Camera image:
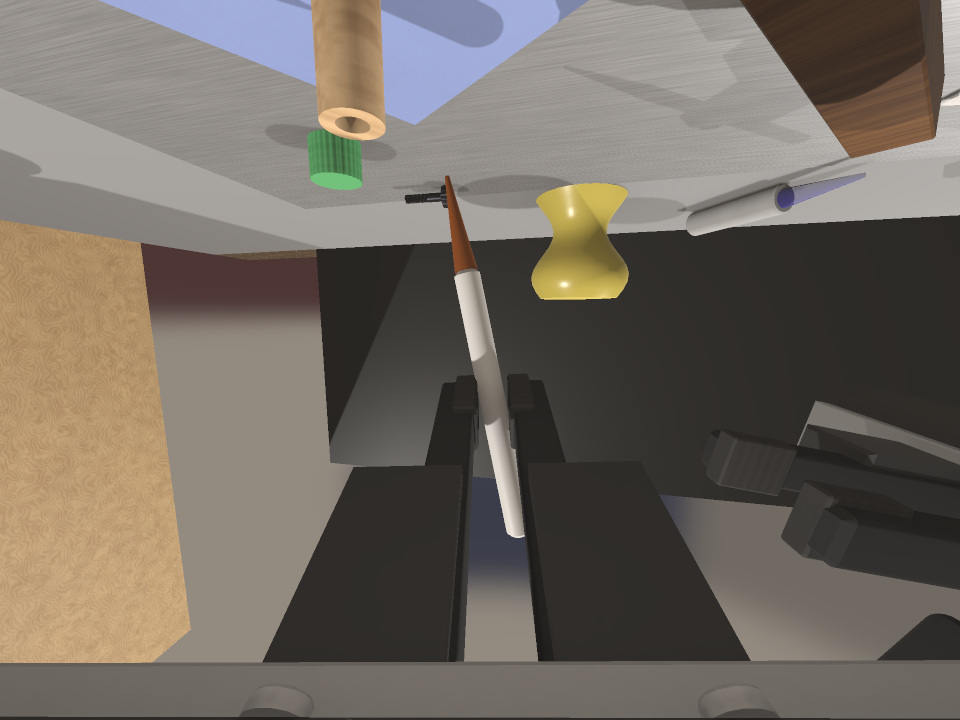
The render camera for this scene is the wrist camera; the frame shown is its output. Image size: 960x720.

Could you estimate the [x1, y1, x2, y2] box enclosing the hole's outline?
[334, 116, 370, 133]
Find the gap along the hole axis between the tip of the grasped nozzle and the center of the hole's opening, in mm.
3 mm
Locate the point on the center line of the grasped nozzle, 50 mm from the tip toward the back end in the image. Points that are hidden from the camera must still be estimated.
(486, 370)
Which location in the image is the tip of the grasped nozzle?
(447, 176)
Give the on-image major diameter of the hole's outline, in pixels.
36 px
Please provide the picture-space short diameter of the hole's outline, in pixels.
16 px
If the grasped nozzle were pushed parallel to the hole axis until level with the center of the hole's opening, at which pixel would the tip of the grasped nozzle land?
(446, 164)
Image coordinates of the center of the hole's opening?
(352, 125)
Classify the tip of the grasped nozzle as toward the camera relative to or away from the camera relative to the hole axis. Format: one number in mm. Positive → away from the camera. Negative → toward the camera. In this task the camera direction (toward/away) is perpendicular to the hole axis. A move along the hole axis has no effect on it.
+16
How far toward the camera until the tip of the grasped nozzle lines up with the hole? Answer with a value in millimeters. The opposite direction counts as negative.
+16
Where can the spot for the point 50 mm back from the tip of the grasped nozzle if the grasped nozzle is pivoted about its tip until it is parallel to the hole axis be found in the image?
(450, 371)
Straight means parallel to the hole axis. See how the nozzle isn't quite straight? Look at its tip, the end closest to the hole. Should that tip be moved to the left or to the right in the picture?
Right
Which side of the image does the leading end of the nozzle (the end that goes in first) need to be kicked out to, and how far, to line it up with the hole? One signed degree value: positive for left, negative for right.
-10°
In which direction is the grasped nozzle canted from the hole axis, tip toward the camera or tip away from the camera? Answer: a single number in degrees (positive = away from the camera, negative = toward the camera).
+7
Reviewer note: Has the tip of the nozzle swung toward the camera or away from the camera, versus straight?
The tip has swung 7° away from the camera.
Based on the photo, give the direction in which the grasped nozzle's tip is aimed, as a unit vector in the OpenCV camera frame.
[-0.20, -0.98, -0.04]
